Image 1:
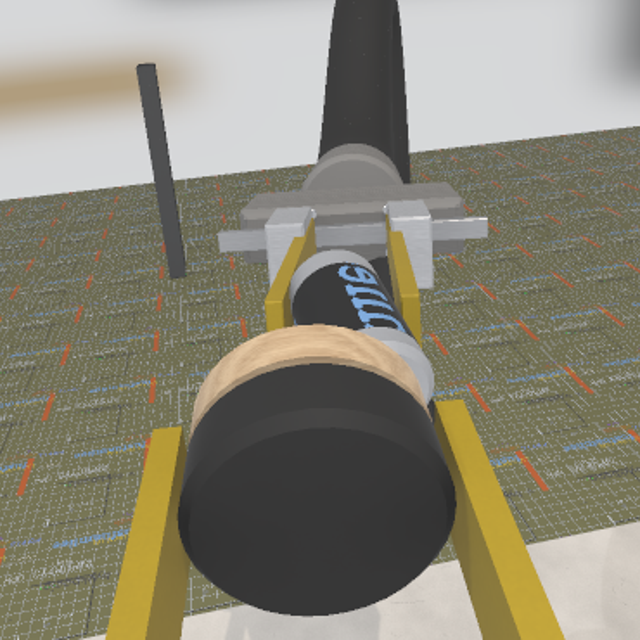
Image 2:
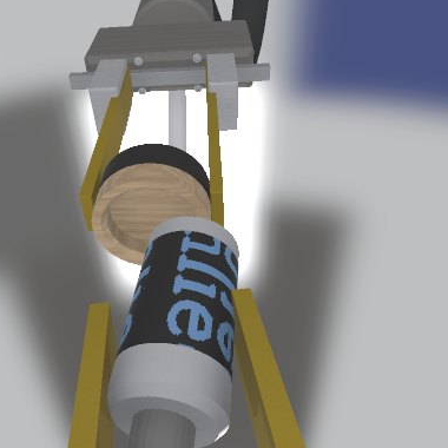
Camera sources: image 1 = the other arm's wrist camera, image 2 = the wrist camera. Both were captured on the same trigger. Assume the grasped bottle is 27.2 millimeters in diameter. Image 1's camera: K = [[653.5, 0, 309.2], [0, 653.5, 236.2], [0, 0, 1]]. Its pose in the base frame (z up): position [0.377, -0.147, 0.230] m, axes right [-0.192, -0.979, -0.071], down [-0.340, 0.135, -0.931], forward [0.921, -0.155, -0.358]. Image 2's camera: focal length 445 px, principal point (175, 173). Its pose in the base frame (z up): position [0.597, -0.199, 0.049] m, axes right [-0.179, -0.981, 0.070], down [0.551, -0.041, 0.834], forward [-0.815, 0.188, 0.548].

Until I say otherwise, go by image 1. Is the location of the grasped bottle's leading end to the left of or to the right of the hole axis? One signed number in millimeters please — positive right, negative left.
+15
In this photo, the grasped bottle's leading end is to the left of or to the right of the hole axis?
right
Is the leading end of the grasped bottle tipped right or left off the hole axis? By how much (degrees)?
7° right
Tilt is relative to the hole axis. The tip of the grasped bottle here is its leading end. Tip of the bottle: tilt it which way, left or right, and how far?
7° to the left
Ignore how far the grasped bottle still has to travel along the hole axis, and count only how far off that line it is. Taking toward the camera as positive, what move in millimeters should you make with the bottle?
14 mm
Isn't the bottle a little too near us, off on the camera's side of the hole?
No
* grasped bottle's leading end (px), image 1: (379, 396)
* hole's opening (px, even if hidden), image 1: (309, 423)
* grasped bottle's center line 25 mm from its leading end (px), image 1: (353, 337)
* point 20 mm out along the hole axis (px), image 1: (304, 360)
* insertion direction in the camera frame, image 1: [0.06, 0.41, -0.91]
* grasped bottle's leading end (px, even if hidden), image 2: (194, 245)
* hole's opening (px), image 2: (151, 226)
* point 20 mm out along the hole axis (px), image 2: (146, 269)
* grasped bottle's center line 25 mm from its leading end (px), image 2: (182, 315)
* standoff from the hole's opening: 22 mm
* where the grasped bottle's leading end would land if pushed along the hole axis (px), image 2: (194, 198)
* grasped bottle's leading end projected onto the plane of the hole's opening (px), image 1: (397, 468)
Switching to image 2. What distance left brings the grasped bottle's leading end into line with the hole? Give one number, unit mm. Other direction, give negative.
+15
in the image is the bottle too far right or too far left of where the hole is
too far right
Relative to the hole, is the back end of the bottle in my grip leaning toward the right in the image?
No
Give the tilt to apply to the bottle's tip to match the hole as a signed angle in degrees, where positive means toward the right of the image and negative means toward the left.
-7°
